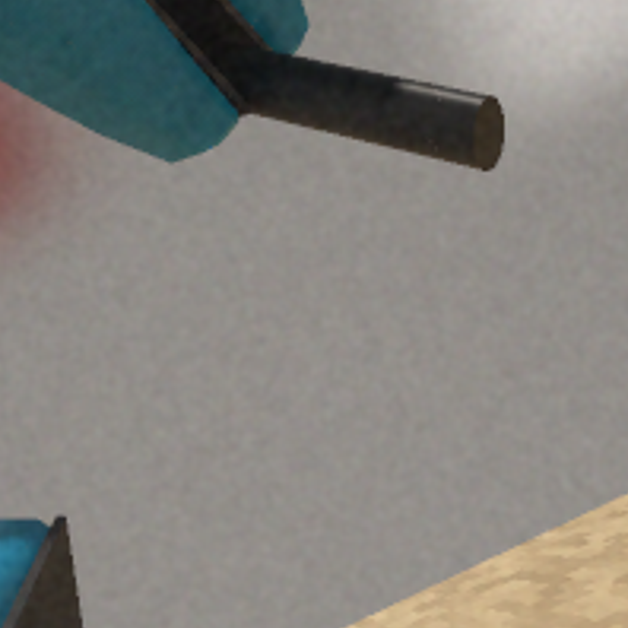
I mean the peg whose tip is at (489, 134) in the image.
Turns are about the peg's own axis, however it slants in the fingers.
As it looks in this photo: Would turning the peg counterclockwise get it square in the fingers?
Yes

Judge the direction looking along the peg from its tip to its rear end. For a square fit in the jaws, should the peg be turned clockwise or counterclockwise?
Counterclockwise

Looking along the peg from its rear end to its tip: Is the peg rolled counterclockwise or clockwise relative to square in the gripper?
Counterclockwise

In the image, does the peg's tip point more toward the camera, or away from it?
Toward

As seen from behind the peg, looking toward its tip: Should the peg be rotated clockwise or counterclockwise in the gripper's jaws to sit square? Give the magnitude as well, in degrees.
20° clockwise
